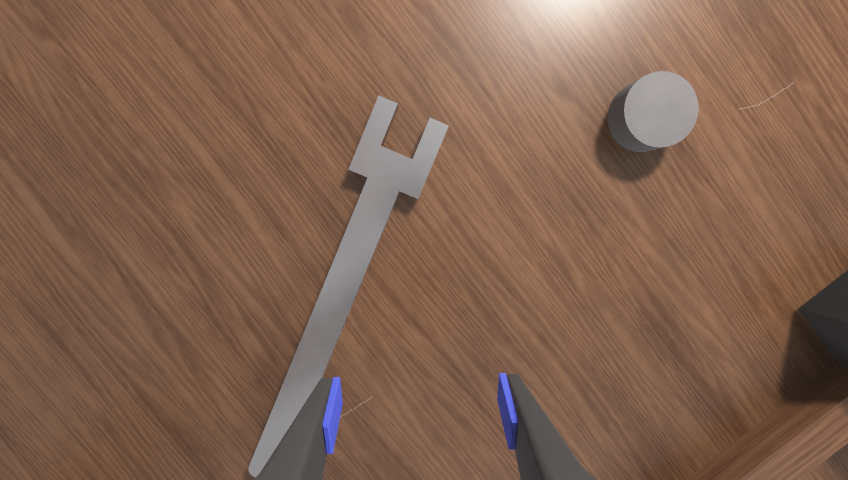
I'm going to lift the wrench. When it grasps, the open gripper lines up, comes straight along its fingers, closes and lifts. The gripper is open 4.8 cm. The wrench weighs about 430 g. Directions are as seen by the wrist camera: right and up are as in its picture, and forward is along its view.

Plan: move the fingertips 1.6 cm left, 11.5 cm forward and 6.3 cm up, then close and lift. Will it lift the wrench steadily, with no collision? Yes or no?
No
